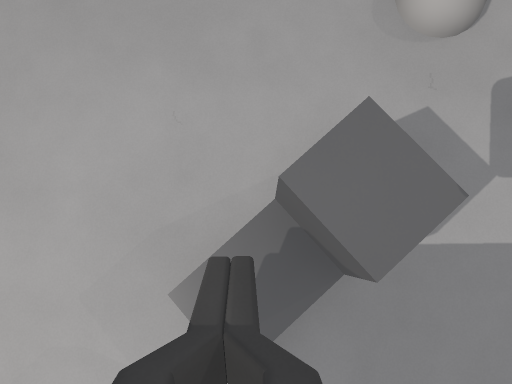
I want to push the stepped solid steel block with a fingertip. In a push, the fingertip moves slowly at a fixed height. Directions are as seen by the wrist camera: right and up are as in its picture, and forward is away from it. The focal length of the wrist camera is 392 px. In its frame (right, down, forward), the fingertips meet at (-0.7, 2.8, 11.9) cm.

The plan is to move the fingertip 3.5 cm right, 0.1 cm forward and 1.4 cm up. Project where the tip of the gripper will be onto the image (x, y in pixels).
(348, 239)

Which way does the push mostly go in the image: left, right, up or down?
right

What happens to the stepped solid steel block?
It slides, and turns counterclockwise by about 5° (seen from above).
